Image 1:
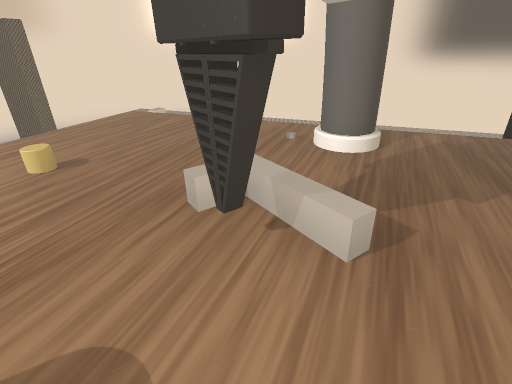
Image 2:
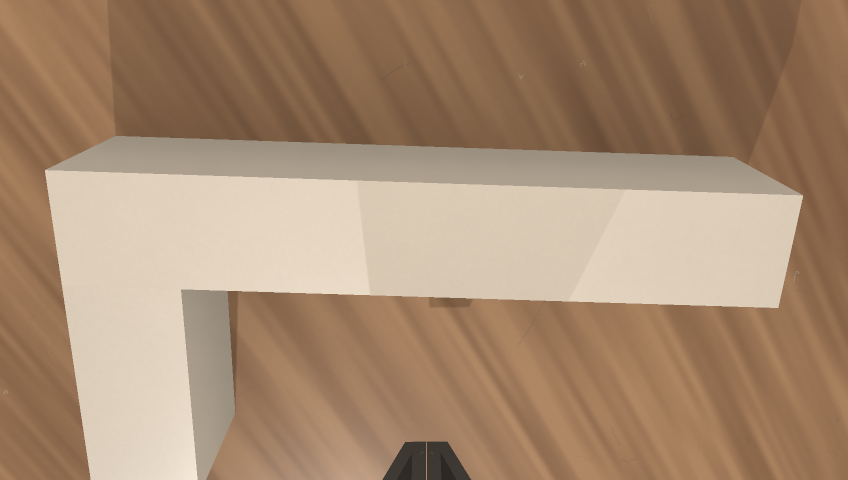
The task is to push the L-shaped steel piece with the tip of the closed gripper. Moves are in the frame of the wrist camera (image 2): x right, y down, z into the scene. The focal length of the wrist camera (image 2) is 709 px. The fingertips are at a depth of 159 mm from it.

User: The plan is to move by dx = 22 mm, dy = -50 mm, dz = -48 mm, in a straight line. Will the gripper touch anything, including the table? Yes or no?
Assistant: No

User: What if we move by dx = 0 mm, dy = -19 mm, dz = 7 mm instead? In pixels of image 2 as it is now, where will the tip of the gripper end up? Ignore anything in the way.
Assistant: (426, 376)

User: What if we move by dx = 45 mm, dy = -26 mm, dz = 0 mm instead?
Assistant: (627, 355)
